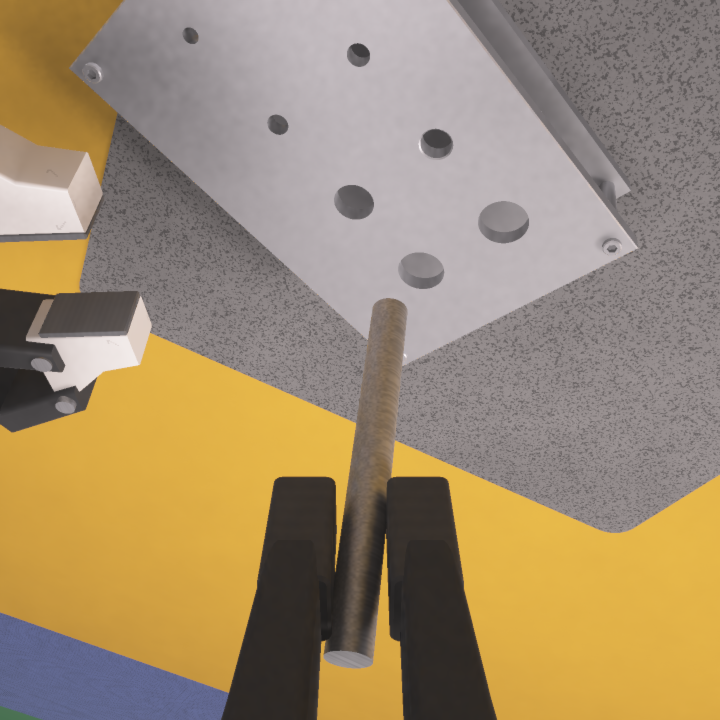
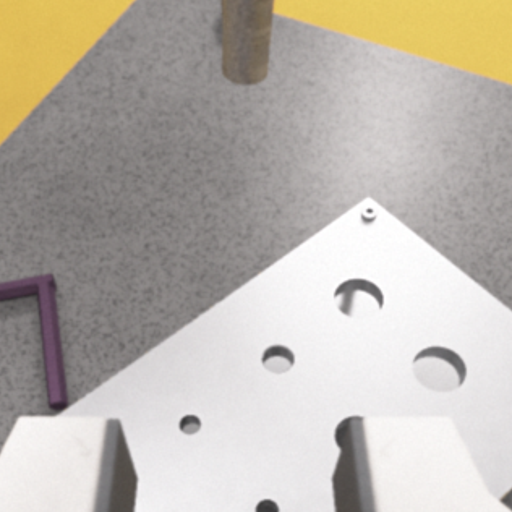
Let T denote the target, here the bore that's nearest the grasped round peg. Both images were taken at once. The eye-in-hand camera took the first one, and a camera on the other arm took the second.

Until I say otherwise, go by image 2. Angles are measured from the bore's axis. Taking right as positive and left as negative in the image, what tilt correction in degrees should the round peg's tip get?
4°
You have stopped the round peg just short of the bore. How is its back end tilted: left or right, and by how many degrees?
Right, 4°
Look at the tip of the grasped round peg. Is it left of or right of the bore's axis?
left
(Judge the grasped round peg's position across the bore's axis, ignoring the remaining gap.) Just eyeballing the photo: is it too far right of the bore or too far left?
It's too far left.
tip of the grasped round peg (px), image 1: (389, 310)
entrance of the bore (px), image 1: (435, 144)
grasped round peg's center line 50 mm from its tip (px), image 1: (362, 543)
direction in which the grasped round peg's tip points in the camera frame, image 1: [0.11, -0.76, 0.64]
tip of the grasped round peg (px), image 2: (244, 71)
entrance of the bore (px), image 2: (278, 358)
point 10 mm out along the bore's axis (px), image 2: (279, 338)
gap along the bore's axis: 0.0804 m
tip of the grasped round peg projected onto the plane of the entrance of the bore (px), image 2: (247, 360)
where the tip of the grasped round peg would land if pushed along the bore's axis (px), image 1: (435, 115)
